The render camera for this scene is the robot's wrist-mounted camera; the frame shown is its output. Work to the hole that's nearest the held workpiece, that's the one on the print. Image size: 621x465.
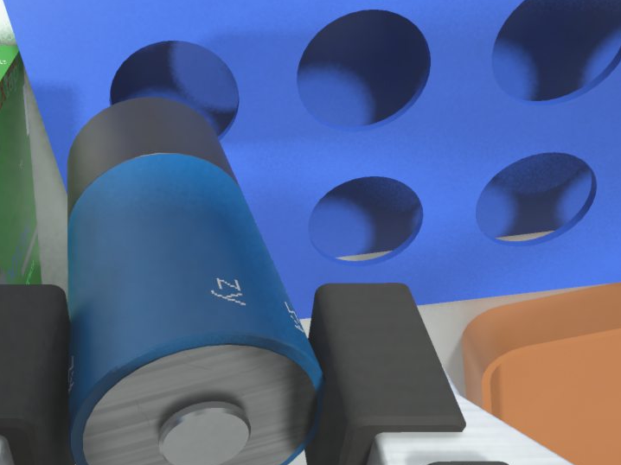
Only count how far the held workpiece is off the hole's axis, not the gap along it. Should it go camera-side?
No.
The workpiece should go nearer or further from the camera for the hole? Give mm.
Further, 1.2 mm.
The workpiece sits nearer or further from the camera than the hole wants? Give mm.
Nearer, 1.2 mm.
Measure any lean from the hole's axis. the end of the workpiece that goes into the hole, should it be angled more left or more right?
right
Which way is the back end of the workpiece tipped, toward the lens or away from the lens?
Toward the lens
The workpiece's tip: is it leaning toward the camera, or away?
away
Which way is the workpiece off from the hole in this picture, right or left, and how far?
Left, 4.3 mm
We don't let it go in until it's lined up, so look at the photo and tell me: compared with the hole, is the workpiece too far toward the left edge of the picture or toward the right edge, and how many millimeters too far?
Toward the left edge, 4.3 mm
